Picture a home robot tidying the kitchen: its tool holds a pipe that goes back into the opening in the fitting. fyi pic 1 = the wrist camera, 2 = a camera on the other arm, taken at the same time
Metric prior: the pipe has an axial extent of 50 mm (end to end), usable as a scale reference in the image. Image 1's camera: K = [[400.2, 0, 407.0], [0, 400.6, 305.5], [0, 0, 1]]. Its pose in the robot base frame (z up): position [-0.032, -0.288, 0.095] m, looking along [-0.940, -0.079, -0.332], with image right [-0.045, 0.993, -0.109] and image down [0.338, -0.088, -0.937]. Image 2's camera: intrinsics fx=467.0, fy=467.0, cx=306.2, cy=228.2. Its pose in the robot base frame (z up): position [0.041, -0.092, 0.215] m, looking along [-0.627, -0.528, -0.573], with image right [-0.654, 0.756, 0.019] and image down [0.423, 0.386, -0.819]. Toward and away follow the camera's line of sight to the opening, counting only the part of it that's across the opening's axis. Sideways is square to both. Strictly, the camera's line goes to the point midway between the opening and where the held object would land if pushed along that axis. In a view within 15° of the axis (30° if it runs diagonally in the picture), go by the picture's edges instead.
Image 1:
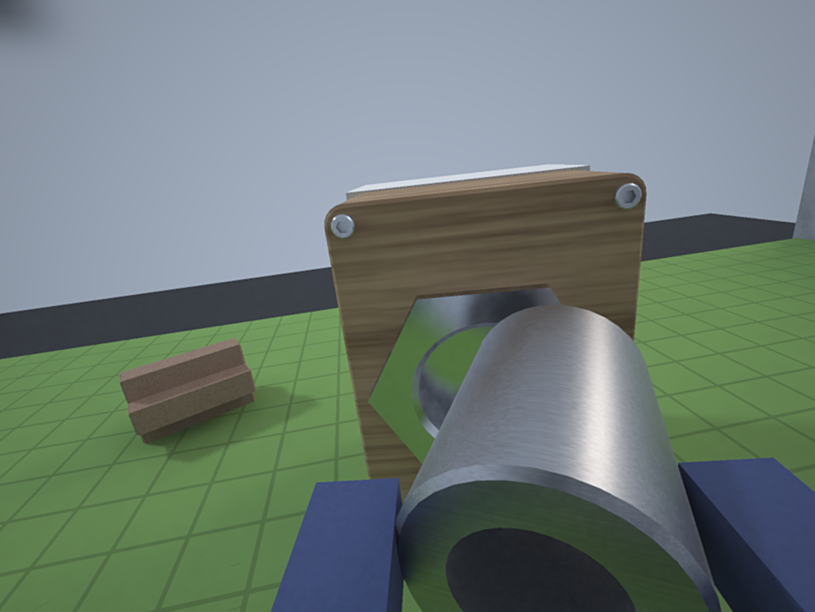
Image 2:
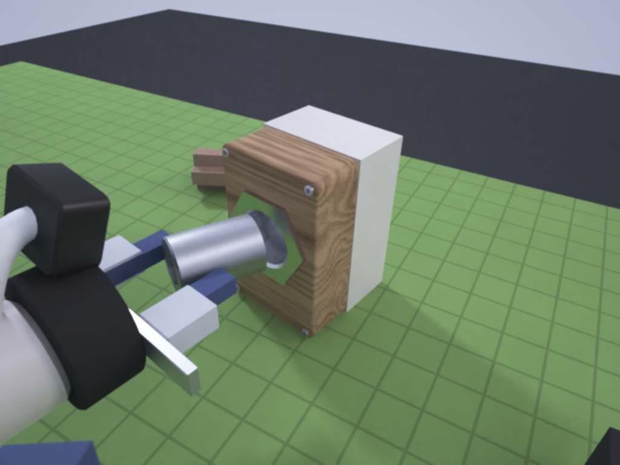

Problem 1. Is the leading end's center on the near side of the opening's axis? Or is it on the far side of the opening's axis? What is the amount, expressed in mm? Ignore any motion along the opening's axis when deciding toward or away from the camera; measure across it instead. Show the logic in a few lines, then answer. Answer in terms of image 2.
Image 2: leading end at [253, 242], opening at [263, 239]
Image 1: leading end at [555, 381], opening at [487, 393]
Let g be the gap along the axis, d the offset away from image 2's camera, and s the offset downward in image 2
s ≈ -1.3 mm
In image 2 it looks 6.1 mm out along the axis: 0.83 g + 0.55 d = 6.1
In image 1 it looks 15.3 mm across the axis (right is positive): -0.82 d + 0.57 s = 15.3
Solving: g = 20.3 mm, d = -19.6 mm
Answer: 19.6 mm to the near side
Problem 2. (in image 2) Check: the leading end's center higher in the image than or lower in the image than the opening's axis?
Higher
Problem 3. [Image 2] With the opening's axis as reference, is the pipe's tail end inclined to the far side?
Yes
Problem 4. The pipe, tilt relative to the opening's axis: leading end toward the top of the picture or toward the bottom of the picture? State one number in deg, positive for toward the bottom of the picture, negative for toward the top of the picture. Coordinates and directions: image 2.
+14
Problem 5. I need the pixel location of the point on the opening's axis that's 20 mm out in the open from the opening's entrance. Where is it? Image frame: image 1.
[499, 438]
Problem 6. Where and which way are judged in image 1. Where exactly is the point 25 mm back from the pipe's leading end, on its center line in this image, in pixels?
[548, 455]
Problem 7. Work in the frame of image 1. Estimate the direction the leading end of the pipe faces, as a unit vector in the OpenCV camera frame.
[0.37, -0.35, 0.86]
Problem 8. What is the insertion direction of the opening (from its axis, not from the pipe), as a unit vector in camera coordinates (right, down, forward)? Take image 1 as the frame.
[0.04, -0.34, 0.94]
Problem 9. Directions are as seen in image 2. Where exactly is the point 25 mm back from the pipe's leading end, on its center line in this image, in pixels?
[214, 255]
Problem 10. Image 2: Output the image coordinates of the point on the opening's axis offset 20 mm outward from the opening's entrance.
[241, 253]
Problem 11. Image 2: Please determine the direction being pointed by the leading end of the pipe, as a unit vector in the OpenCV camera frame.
[0.87, -0.27, 0.42]
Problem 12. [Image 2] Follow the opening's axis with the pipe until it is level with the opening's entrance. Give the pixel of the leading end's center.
[276, 228]
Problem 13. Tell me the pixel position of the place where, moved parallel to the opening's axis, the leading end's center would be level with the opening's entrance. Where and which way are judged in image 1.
[532, 343]
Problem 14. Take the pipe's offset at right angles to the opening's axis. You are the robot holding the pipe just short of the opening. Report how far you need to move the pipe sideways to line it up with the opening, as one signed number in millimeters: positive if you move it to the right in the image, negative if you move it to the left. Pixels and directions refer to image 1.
-16.8 mm
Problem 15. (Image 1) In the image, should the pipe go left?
Yes
